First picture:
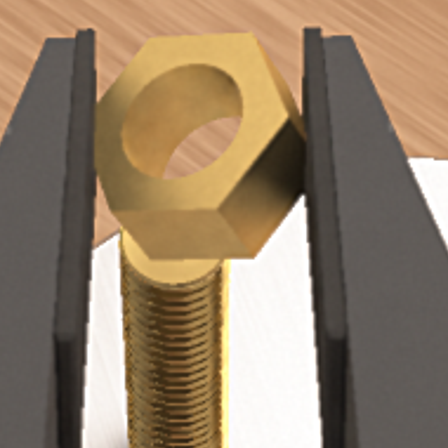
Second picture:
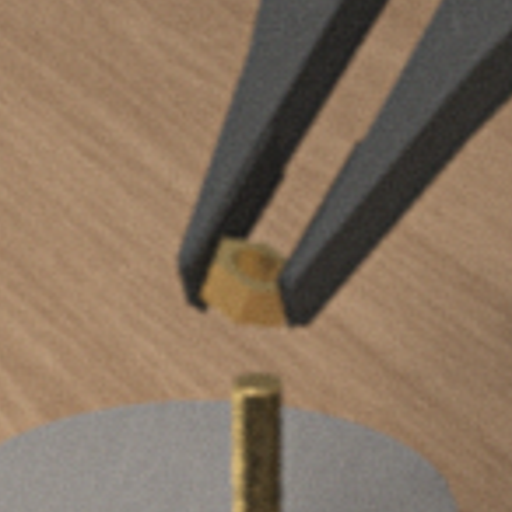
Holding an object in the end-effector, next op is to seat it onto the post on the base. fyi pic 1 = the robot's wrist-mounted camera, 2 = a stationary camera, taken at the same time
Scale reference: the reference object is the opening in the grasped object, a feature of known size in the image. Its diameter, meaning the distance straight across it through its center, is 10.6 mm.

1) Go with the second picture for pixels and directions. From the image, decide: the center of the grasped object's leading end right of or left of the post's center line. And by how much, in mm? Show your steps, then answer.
Bottom at (244, 302), post at (257, 381)
Gap along the axis ≈ 14.7 mm
Pushed straight on, it lands at (244, 373)
Its miss has a component of 12.9 px left
Scale that way ≈ 5.29 px/mm
Offset = 12.9 / 5.29 = 2.4 mm
So: Left, 2.4 mm

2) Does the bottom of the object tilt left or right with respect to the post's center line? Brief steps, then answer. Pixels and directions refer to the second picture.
Bottom at (244, 302)
10 mm back along its center line: (261, 259)
If it were straight, that would be at (243, 252)
The difference has a component of 18.0 px right
At about 5.36 px/mm, that's 18.0 / 5.36 = 3.4 mm
Its rear end leans asin(3.4 / 10) = 20° that way, so its bottom points left
So: Left

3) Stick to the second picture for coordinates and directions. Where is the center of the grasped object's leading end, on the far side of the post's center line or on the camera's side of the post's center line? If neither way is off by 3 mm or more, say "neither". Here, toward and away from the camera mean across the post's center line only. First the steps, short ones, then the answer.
The second picture: bottom at (244, 302), post at (257, 381)
The first picture: bottom at (221, 173), post at (174, 237)
Let g be the gap along the axis, d the offset away from the second picture's camera, and s the offset to the right in the second picture
s ≈ -2.4 mm
In the second picture it looks 15.1 mm out along the axis: 0.91 g + 0.4 d = 15.1
In the first picture it looks 5.1 mm out along the axis: 0.51 g - 0.78 d - 0.36 s = 5.1
Solving: g = 14.7 mm, d = 4.2 mm
So: Far side

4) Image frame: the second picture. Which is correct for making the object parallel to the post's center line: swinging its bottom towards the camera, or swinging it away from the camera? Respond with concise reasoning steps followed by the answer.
If it were straight, the object would be seen about 68° from end-on
It's seen about 59° from end-on
Its rear end leans 68 - 59 = 9° towards the camera, so its bottom points away from the camera
So: Towards
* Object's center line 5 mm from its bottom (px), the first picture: (198, 142)
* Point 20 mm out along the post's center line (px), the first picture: (172, 110)
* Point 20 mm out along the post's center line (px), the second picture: (257, 284)
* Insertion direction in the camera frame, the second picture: [0.01, 0.92, 0.40]
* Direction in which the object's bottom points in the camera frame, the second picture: [-0.32, 0.78, 0.53]
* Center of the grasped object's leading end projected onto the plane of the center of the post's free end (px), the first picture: (220, 264)
